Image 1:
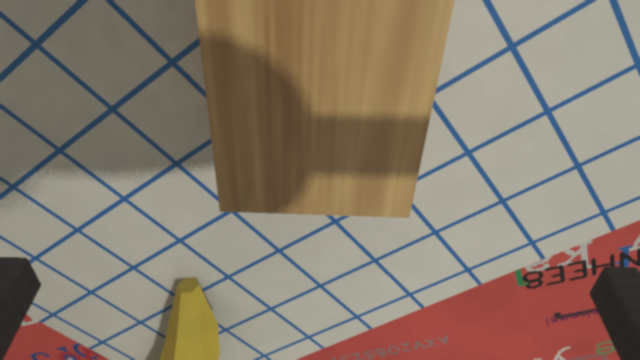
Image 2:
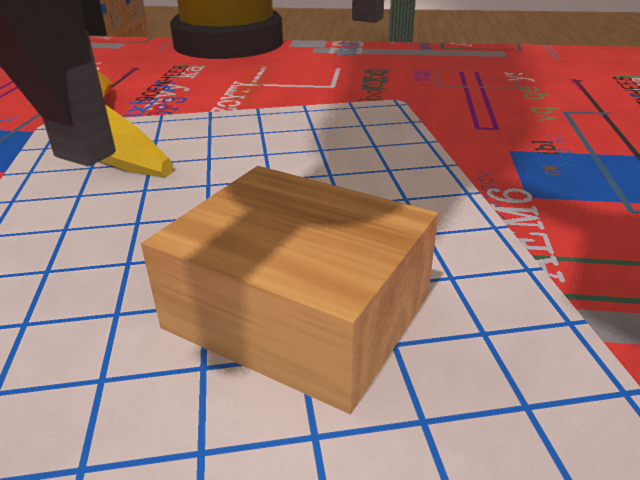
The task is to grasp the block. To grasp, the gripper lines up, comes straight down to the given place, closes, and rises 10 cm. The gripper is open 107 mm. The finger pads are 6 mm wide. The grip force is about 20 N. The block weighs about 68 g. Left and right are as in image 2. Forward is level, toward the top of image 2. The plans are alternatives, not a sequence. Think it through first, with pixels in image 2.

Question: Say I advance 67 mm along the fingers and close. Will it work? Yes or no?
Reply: Open fingertips: [165, 405] and [357, 206]
Their height above the table: 9 mm
Way in: clear.
The fingers overlap it by 22 mm from their tips.
Width at the pads: 54 mm
Once gripped, the pads press on it head-on.
Weight: about 68 g
Center of mass: [297, 271], 5 mm horizontally from the middle of where it's gripped
The pads can hold that.
Answer: Yes

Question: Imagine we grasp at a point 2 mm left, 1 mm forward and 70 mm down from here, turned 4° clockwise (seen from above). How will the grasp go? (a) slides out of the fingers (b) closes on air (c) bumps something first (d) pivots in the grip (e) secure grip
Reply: Open fingertips: [151, 405] and [360, 214]
Their height above the table: 6 mm
Way in: clear.
The fingers overlap it by 25 mm from their tips.
Width at the pads: 54 mm
Once gripped, the pads press on it head-on.
Weight: about 68 g
Center of mass: [297, 271], 7 mm horizontally from the middle of where it's gripped
The pads can hold that.
Answer: e

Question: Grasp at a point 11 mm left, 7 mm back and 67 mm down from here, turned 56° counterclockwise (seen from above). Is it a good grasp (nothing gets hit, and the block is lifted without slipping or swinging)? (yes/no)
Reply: Open fingertips: [195, 216] and [327, 431]
Their height above the table: 9 mm
Way in: clear.
The fingers overlap it by 22 mm from their tips.
They meet a corner or a slope.
That's too steep for friction to hold.
Answer: no
